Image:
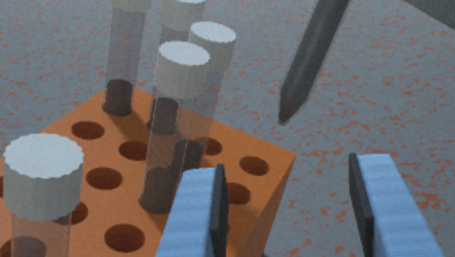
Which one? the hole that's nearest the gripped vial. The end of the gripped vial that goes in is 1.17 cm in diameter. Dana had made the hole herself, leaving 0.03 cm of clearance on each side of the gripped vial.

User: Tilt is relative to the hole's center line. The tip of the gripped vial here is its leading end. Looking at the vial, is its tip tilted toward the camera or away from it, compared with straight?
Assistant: toward
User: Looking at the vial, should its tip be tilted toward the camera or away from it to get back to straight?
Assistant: away
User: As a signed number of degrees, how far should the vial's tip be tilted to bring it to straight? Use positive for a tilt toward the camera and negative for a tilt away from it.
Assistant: -17.9°
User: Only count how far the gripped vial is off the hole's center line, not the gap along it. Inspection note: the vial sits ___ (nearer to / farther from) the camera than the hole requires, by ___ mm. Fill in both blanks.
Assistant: Nearer to, 1.7 mm
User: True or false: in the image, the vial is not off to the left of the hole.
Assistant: True
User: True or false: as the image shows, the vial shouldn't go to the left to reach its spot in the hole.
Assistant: False
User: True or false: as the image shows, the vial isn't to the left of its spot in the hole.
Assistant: True
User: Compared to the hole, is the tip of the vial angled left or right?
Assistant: Left.
